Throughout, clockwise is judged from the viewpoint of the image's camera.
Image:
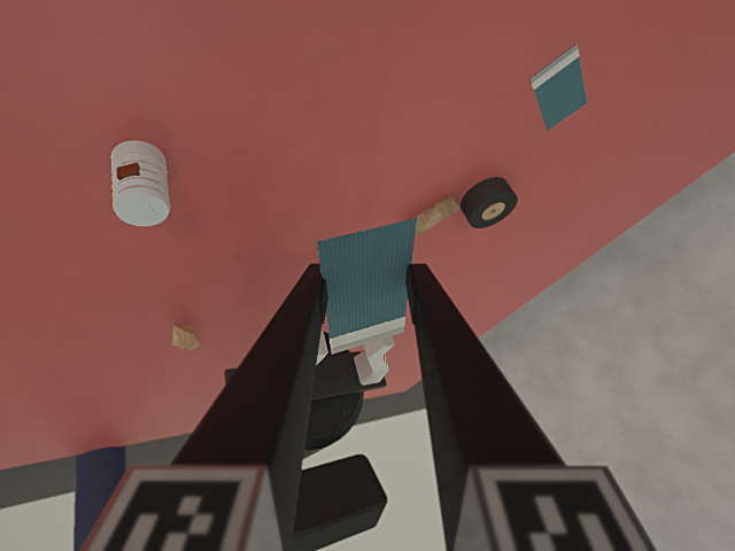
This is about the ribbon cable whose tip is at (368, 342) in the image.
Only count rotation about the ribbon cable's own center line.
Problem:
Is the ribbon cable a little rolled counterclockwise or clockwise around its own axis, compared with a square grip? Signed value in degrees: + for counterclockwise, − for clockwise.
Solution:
+20
